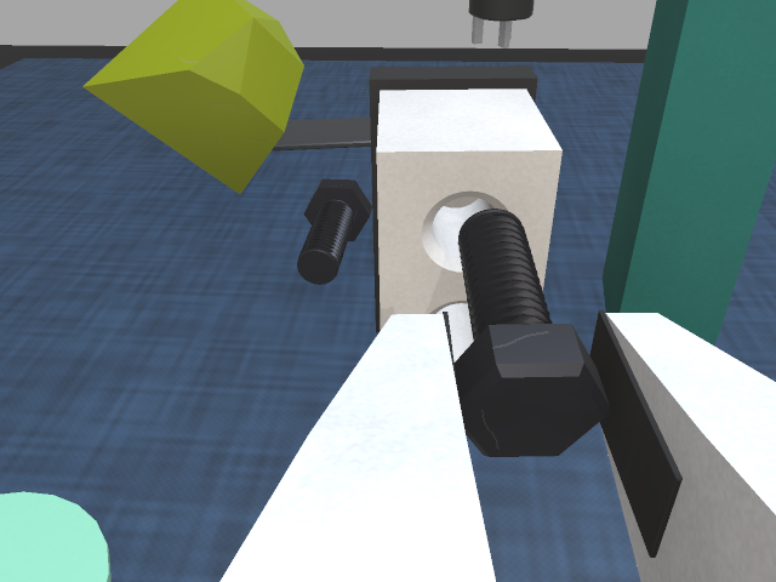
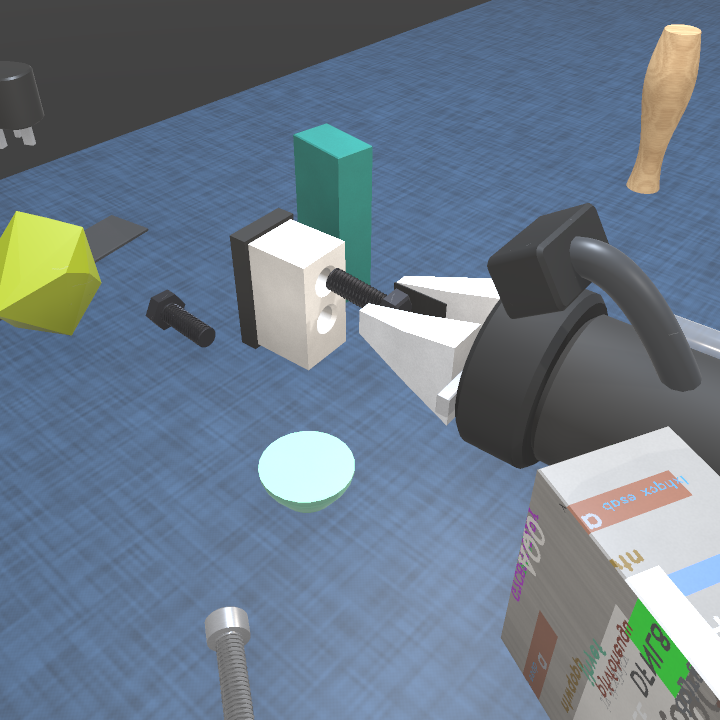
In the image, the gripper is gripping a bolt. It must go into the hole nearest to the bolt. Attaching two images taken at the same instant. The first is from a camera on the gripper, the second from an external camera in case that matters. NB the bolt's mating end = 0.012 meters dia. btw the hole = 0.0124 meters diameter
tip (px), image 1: x=490, y=234
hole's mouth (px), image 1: x=467, y=233
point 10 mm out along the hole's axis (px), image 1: x=473, y=261
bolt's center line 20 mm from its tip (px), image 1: x=507, y=310
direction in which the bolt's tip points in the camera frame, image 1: [-0.01, -0.65, 0.76]
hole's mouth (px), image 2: x=326, y=281
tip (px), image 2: x=332, y=278
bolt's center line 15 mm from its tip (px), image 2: x=357, y=291
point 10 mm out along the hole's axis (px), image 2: x=342, y=288
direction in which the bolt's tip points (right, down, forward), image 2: [-0.79, -0.48, 0.37]
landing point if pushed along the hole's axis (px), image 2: x=331, y=277
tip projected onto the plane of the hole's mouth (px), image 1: x=490, y=232

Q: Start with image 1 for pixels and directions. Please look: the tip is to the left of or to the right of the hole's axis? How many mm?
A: right, 3.9 mm

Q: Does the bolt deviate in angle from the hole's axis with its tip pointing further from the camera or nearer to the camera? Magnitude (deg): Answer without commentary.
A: nearer, 7°

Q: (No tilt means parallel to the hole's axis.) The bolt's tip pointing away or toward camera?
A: toward

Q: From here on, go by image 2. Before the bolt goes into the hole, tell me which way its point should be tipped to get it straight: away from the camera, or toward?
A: Away

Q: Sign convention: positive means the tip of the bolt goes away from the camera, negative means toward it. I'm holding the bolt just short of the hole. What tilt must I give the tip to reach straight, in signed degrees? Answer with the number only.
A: 6

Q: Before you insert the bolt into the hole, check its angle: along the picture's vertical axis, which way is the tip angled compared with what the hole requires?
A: Up

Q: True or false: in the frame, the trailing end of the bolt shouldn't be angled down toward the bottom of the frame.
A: True
